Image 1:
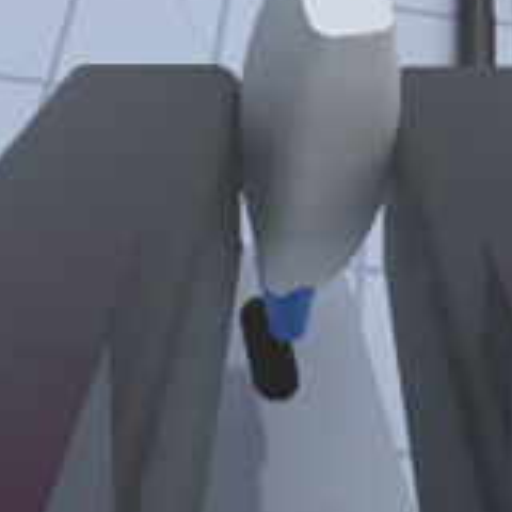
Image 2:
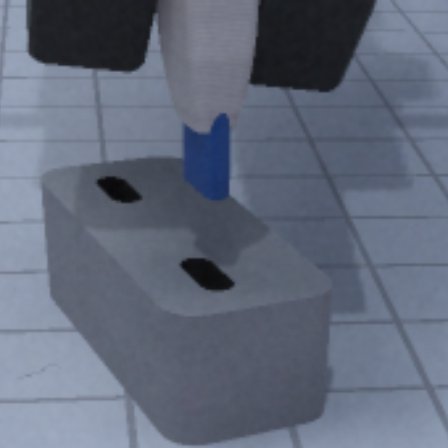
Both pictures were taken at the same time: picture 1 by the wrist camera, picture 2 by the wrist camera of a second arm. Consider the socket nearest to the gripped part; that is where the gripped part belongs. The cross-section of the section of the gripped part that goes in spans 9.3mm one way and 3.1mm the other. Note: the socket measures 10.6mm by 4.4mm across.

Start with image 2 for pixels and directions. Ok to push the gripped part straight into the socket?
Yes. It's lined up and straight, so guide it straight in.
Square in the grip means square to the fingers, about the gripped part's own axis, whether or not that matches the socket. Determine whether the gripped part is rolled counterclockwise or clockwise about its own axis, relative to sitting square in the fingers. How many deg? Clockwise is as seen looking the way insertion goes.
Counterclockwise, 14.2°
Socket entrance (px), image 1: (269, 347)
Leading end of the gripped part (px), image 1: (279, 294)
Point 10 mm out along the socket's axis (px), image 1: (278, 297)
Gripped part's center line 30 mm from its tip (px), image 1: (321, 83)
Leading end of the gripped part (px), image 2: (206, 187)
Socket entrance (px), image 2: (206, 274)
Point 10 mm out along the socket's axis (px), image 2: (206, 195)
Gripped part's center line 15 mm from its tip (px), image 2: (206, 56)
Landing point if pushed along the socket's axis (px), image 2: (206, 273)
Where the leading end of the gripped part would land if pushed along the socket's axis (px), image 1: (269, 349)
